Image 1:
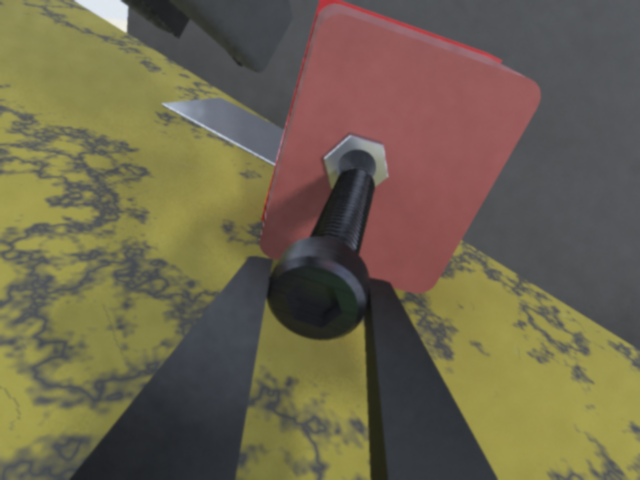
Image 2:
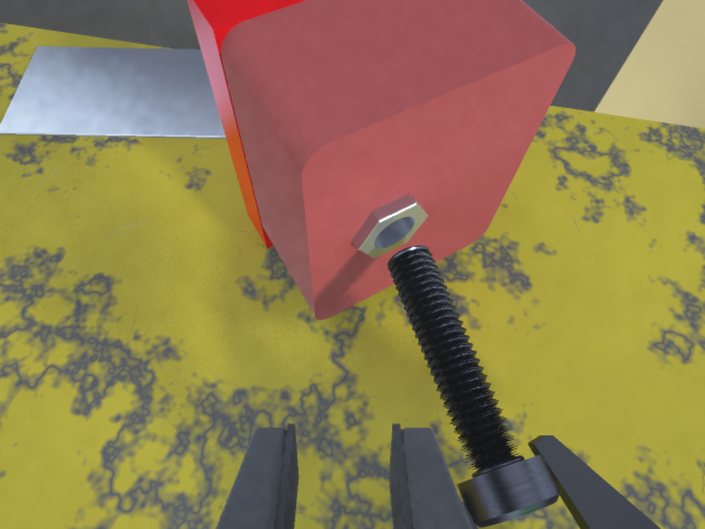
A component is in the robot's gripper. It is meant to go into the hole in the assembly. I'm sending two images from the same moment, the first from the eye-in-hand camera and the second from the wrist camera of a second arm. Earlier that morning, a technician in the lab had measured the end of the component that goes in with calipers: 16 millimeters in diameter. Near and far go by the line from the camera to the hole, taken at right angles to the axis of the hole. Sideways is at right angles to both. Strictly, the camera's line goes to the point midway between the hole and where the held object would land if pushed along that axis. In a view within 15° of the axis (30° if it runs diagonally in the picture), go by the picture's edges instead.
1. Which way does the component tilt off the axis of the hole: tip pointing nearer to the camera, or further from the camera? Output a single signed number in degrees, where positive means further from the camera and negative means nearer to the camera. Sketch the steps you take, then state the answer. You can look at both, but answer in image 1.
Tip at (355, 184)
50 mm back along its center line: (335, 241)
If it were straight, that would be at (368, 254)
The difference has a component of 16.0 px nearer to the camera
At about 2.72 px/mm, that's 16.0 / 2.72 = 5.9 mm
Its rear end leans asin(5.9 / 50) = 7° that way, so its tip points further from the camera
Answer: 7
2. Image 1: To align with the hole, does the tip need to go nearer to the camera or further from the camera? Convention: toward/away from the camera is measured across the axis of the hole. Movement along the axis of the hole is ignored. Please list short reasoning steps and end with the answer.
Image 1: tip at (355, 184), hole at (356, 168)
Image 2: tip at (408, 257), hole at (394, 233)
Let g be the gap along the axis, d the offset away from image 1's camera, and s the offset to the right in image 1
s ≈ -1.5 mm
In image 1 it looks 6.3 mm out along the axis: 0.4 g + 0.92 d + 0.01 s = 6.3
In image 2 it looks 9.5 mm out along the axis: 0.92 g + 0.4 d - 0.05 s = 9.5
Solving: g = 9.0 mm, d = 3.0 mm
Answer: Nearer
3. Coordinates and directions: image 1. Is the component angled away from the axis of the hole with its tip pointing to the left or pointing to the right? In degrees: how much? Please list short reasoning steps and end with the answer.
Tip at (355, 184)
50 mm back along its center line: (335, 241)
If it were straight, that would be at (368, 254)
The difference has a component of 30.0 px to the left
At about 3.28 px/mm, that's 30.0 / 3.28 = 9.1 mm
Its rear end leans asin(9.1 / 50) = 10° that way, so its tip points to the right
Answer: Right, 10 degrees
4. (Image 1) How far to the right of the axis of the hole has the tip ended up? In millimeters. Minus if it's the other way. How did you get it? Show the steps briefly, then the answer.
Tip at (355, 184), hole at (356, 168)
Gap along the axis ≈ 8.9 mm
Pushed straight in, it lands at (354, 175)
Its miss has a component of 3.6 px to the left
Scale that way ≈ 2.39 px/mm
Offset = 3.6 / 2.39 = 1.5 mm
Answer: -1.5
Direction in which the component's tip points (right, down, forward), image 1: [0.20, -0.46, 0.86]
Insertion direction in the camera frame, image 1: [-0.01, -0.54, 0.84]
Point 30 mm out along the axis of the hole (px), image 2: (445, 302)
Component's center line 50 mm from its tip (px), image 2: (467, 397)
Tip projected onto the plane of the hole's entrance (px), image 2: (394, 237)
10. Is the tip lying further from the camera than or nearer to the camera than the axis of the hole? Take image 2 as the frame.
Further
